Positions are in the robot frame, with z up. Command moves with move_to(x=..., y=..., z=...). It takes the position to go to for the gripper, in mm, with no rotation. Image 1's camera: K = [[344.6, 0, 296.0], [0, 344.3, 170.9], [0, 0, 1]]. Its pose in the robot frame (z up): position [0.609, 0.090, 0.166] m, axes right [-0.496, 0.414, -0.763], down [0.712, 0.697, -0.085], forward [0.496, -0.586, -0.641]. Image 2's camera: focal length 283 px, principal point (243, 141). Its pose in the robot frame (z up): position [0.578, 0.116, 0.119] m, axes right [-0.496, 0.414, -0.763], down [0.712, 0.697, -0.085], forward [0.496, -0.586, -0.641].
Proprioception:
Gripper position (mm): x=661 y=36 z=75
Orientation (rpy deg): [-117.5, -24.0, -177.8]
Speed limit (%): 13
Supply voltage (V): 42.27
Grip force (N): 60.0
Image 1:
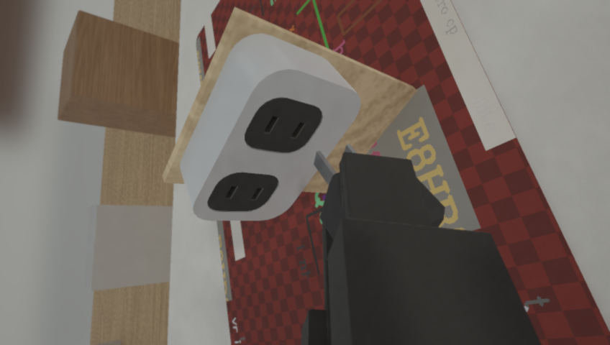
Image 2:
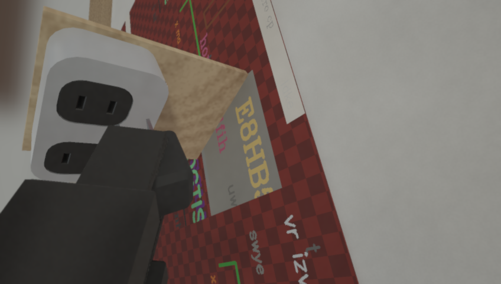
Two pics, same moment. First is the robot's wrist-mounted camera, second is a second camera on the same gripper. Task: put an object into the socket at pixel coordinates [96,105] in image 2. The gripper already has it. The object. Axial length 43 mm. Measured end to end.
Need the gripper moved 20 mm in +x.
move_to(x=681, y=36, z=75)

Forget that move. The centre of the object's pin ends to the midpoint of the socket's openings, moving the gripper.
move_to(x=663, y=22, z=88)
